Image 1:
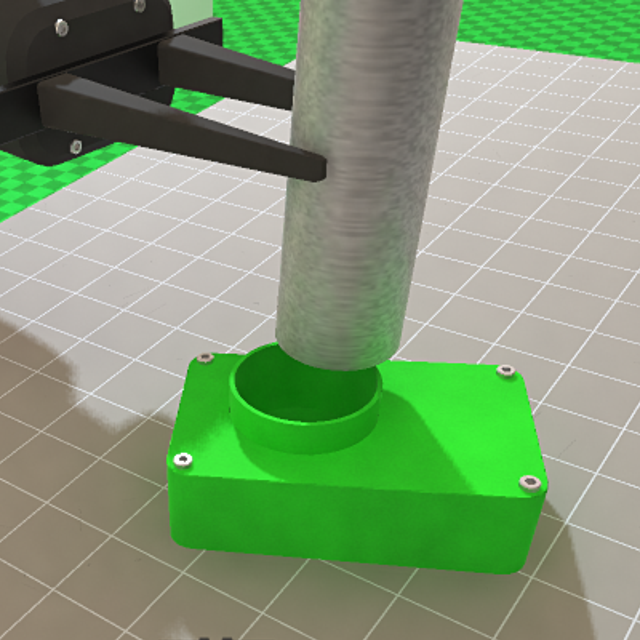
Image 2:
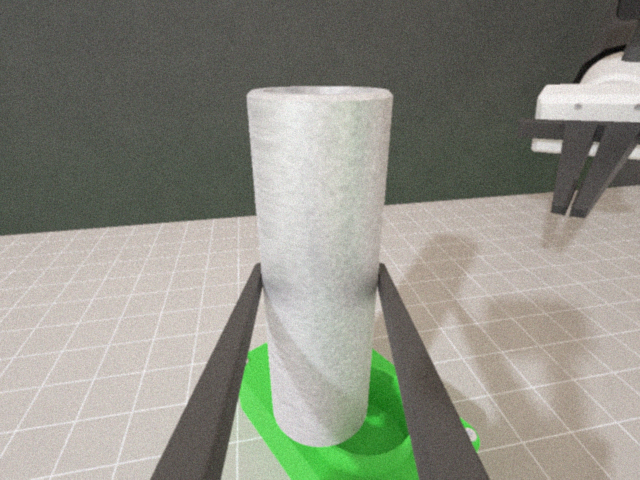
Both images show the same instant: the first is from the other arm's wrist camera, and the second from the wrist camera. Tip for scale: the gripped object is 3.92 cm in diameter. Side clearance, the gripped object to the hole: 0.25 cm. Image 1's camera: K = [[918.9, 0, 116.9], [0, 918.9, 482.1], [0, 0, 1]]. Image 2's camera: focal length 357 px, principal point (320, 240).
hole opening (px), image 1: (305, 379)
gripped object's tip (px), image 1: (337, 335)
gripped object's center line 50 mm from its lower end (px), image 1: (356, 185)
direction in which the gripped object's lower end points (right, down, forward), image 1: [0.05, 0.74, 0.67]
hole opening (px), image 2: (362, 405)
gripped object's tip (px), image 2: (320, 402)
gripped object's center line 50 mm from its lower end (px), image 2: (320, 304)
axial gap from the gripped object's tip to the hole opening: 6 mm
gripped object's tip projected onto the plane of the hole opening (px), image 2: (320, 412)
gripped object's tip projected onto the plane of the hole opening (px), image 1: (335, 351)

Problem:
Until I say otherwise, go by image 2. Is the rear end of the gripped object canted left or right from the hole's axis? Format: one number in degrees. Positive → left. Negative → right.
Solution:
0.2

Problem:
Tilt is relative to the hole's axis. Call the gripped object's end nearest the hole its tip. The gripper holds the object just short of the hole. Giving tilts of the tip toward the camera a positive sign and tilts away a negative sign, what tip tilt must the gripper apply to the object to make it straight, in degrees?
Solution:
-2.0°

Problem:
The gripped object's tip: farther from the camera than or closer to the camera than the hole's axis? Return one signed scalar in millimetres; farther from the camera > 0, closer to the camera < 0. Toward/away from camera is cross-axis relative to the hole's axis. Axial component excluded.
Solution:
-5

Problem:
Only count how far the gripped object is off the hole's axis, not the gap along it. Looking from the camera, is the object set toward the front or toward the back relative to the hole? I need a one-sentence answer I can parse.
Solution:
It is set toward the front.

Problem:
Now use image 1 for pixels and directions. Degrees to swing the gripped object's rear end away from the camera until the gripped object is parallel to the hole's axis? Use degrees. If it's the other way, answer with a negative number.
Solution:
1.2
